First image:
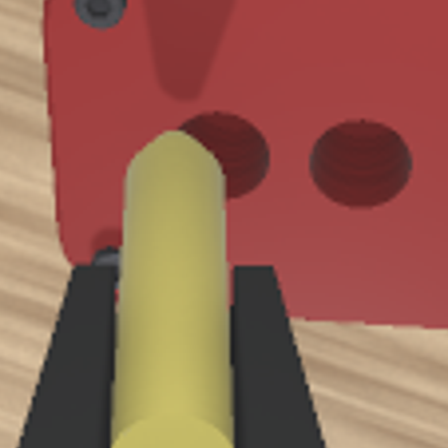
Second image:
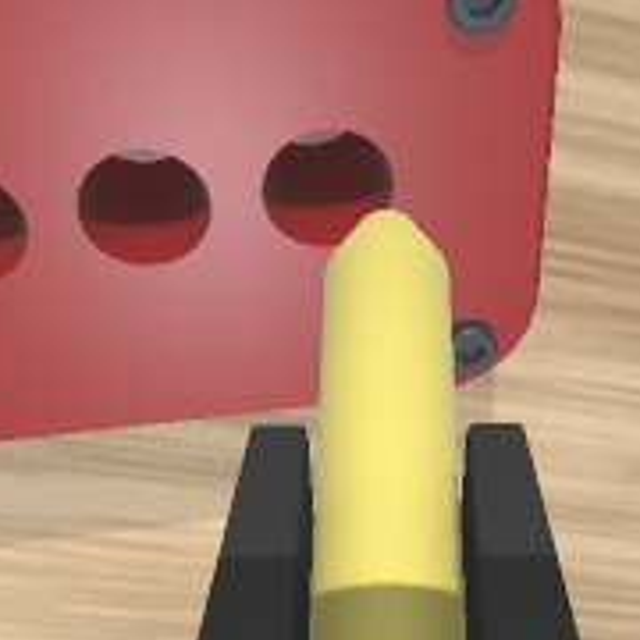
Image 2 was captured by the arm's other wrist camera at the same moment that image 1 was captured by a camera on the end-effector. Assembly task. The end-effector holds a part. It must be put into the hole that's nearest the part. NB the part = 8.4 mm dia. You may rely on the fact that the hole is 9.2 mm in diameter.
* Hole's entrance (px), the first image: (219, 156)
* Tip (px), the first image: (174, 151)
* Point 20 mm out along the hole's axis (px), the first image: (192, 285)
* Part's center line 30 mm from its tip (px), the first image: (173, 367)
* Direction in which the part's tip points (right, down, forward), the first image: [-0.01, -0.62, 0.79]
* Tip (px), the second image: (386, 235)
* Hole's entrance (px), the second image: (328, 190)
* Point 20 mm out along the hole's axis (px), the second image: (362, 386)
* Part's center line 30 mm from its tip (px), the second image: (387, 565)
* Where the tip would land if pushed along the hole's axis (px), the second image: (381, 210)
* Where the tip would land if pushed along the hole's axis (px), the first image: (179, 134)

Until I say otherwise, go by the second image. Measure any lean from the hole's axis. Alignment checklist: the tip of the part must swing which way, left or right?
left

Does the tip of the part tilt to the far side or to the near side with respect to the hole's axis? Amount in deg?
Far side, 1°

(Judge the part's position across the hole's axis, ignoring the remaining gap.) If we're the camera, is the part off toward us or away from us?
away from us

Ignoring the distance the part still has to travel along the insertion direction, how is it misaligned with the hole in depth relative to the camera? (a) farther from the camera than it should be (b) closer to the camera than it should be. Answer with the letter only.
a
